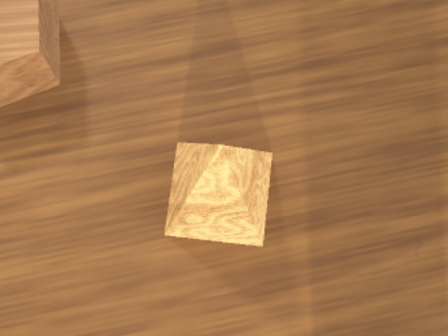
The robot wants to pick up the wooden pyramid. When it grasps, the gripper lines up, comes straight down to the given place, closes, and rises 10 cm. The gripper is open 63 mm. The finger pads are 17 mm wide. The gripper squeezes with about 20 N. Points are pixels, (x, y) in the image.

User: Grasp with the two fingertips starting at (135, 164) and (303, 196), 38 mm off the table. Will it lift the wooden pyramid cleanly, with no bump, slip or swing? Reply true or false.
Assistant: true
